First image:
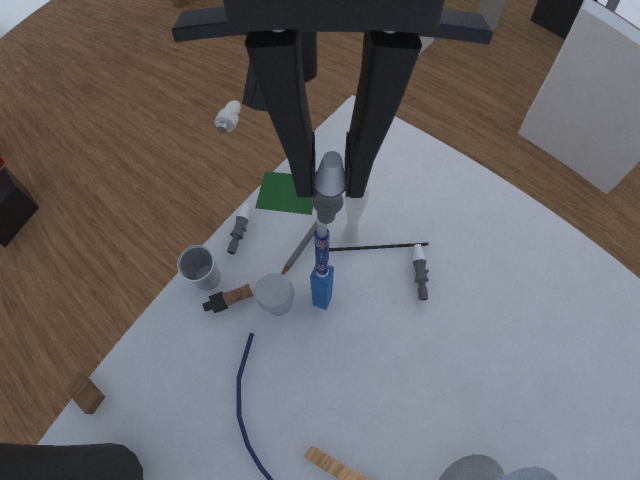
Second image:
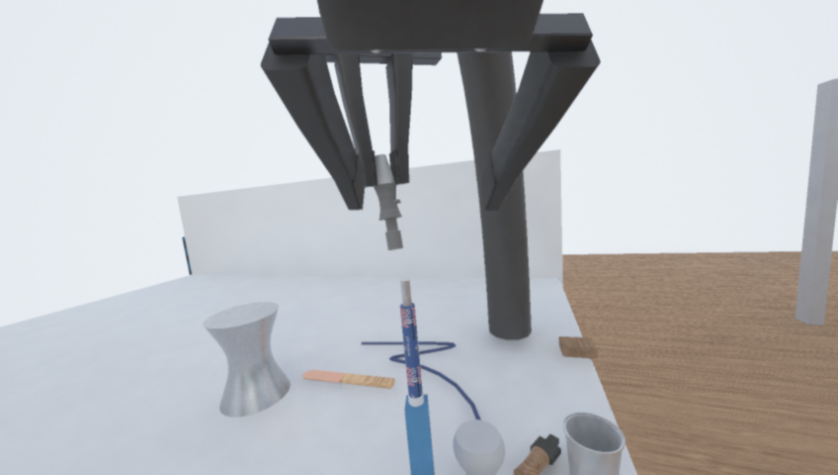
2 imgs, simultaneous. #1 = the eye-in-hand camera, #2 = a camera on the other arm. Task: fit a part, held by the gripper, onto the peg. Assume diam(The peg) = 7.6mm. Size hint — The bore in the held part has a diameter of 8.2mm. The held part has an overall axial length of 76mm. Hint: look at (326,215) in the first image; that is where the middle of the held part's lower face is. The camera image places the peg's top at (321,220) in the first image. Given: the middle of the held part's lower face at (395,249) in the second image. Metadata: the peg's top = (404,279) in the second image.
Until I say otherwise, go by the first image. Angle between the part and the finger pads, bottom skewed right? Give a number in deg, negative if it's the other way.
-2
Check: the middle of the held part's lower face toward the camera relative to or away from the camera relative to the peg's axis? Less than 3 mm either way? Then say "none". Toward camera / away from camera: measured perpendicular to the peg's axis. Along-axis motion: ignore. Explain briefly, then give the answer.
The first image: bottom at (326,215), peg at (321,220)
The second image: bottom at (395,249), peg at (404,279)
Let g be the gap along the axis, d the offset away from the first image's camera, and s the offset to the right in the first image
s ≈ 3.0 mm
In the first image it looks 3.6 mm out along the axis: 0.48 g + 0.88 d - 0.01 s = 3.6
In the second image it looks 24.9 mm out along the axis: 0.96 g - 0.26 d - 0.07 s = 24.9
Solving: g = 23.8 mm, d = -8.8 mm
Answer: toward
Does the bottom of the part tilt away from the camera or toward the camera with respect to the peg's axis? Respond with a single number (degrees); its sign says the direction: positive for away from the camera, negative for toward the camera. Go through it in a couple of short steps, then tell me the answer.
If it were straight, the part would be seen about 29° from end-on
It's seen about 20° from end-on
Its tail end leans 29 - 20 = 9° toward the camera, so its bottom points away from the camera
Answer: 9
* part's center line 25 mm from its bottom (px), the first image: (327,200)
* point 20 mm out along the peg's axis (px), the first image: (321,206)
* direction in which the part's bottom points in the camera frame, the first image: [-0.01, 0.30, 0.95]
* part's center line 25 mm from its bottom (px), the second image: (390,218)
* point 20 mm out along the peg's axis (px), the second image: (402,255)
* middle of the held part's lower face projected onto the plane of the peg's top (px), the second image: (398,277)
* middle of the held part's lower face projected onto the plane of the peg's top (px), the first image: (325,231)
